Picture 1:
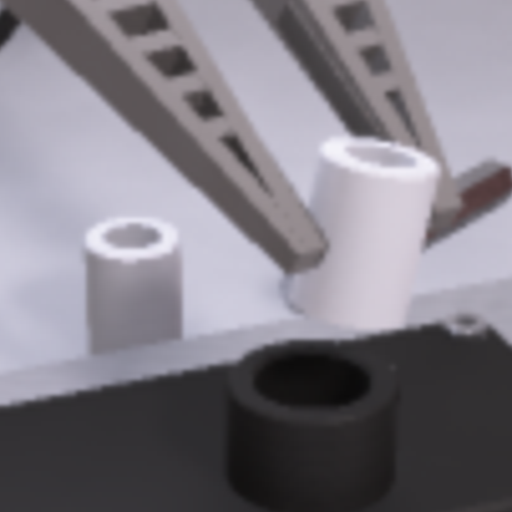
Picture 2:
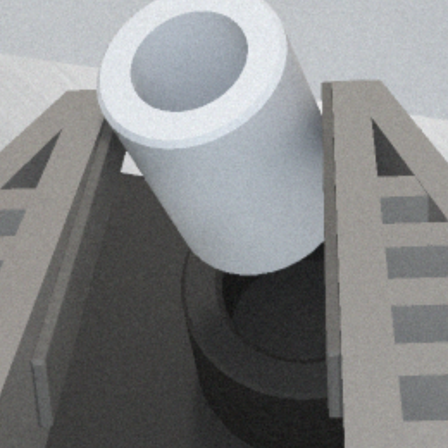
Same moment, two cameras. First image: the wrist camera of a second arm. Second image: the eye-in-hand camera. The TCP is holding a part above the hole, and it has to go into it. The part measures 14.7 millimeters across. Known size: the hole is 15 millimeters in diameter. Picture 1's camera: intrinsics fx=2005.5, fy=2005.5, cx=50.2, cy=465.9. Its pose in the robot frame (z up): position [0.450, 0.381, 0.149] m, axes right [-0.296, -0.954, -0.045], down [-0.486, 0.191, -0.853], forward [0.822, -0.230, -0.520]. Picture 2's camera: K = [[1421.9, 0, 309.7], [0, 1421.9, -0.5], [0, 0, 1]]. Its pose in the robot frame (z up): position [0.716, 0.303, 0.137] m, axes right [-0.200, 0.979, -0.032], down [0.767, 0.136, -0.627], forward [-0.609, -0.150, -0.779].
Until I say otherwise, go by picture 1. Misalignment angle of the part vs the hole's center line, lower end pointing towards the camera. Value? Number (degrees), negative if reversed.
7

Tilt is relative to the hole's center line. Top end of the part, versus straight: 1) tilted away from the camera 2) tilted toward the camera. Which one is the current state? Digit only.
1

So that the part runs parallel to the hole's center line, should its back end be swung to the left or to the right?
left

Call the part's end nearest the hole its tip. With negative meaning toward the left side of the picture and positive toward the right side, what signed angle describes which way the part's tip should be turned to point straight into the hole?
+10°

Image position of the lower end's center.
(347, 307)

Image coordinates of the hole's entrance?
(312, 378)

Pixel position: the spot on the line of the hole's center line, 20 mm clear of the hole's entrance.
(316, 236)

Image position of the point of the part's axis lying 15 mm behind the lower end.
(372, 193)

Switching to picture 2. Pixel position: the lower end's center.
(261, 195)

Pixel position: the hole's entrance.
(305, 277)

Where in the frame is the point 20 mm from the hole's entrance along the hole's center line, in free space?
(296, 155)

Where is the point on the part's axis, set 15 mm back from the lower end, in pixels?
(208, 96)

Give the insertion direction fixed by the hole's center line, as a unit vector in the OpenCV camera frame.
[0.03, 0.63, 0.78]

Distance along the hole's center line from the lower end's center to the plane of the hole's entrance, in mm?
10.3 mm

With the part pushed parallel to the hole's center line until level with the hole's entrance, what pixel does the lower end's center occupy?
(268, 254)

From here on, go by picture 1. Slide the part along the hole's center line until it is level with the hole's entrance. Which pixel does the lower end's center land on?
(344, 378)
